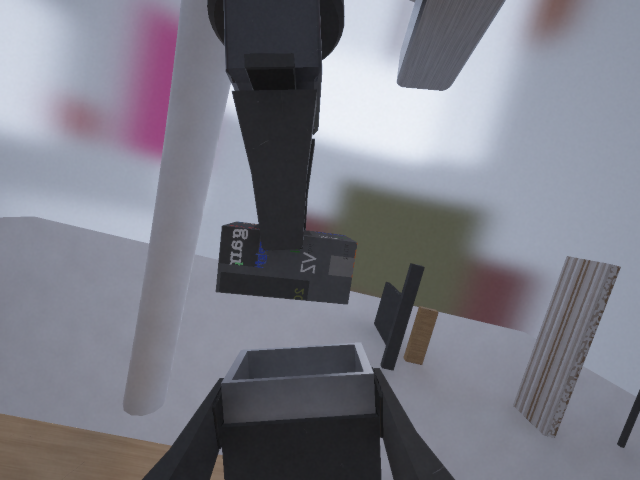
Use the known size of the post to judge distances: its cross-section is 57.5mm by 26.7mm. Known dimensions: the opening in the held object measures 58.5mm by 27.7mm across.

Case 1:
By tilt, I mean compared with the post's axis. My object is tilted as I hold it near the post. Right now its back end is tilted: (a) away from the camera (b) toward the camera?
b
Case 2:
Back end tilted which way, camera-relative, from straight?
Toward the camera.
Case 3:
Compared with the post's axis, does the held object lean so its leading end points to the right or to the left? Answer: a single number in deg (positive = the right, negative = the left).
-10
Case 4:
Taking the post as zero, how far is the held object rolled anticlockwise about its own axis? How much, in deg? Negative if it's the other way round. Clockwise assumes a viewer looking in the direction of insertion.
5
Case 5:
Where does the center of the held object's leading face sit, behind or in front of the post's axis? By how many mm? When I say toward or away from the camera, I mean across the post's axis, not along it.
Behind, 30.9 mm
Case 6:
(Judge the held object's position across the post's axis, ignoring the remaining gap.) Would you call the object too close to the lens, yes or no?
No
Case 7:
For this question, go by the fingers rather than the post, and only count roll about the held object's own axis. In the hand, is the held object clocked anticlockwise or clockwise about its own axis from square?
Anticlockwise
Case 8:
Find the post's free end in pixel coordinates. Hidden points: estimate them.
[299, 360]
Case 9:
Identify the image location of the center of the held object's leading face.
[284, 288]
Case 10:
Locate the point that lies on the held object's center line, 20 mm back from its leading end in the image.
[289, 251]
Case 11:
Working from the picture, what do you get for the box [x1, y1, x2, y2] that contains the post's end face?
[221, 342, 373, 383]
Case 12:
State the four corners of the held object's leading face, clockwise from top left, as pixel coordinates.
[231, 274], [336, 285], [347, 304], [215, 292]
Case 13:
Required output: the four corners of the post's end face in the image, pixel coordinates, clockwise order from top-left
[240, 349], [361, 342], [373, 373], [221, 383]
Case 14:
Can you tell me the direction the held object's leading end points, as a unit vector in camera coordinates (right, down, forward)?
[-0.14, 0.98, 0.11]
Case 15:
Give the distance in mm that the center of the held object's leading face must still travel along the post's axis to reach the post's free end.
24.4 mm
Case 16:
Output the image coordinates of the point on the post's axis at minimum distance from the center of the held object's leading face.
[296, 304]
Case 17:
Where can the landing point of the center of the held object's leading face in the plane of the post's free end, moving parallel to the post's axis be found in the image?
[287, 332]
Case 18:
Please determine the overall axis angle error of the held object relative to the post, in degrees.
11°
